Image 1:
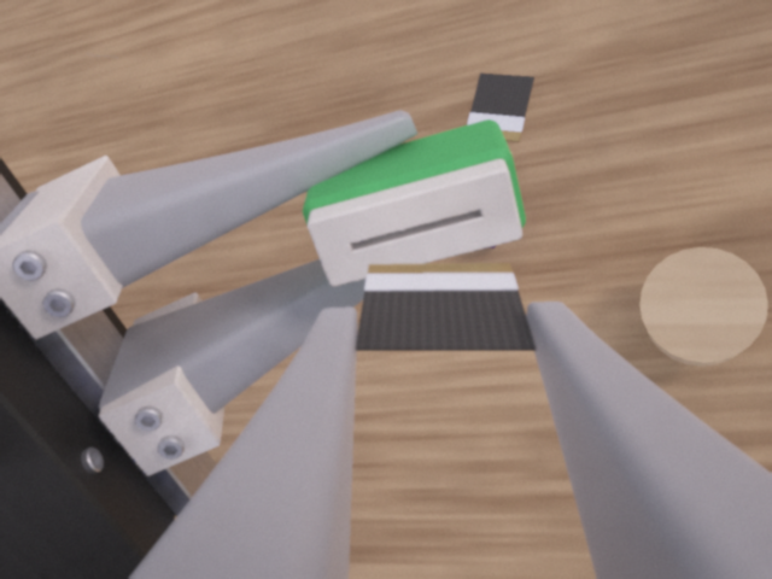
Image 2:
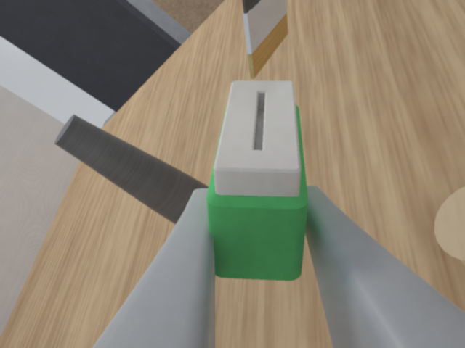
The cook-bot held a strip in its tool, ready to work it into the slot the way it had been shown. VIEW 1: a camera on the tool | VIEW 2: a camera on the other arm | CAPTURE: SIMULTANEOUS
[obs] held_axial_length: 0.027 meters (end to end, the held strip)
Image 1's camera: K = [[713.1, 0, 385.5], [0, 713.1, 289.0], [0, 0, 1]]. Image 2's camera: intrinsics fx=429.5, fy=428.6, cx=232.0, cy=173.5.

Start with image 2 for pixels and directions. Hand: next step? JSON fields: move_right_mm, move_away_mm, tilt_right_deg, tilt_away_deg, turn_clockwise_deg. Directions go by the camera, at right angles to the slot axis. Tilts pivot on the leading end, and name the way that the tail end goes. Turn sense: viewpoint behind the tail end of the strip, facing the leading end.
{"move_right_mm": -1.8, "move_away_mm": -3.2, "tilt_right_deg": 6, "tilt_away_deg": 0, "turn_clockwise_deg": -15}
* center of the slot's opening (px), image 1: (415, 231)
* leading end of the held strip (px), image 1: (439, 265)
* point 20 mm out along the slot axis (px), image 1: (418, 289)
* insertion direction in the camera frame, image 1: [0.01, -0.50, 0.87]
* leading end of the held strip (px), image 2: (271, 53)
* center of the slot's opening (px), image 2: (260, 116)
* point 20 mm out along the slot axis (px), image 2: (261, 4)
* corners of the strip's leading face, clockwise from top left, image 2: (284, 33), (287, 33), (254, 78), (250, 78)
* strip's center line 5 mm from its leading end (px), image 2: (268, 25)
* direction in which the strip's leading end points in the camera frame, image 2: [0.13, 0.82, 0.56]
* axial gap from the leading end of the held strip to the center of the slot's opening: 0.0109 m
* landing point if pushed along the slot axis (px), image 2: (270, 109)
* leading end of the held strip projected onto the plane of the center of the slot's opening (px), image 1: (435, 235)
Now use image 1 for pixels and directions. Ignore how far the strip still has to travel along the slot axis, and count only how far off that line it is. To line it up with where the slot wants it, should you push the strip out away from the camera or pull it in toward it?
Pull in
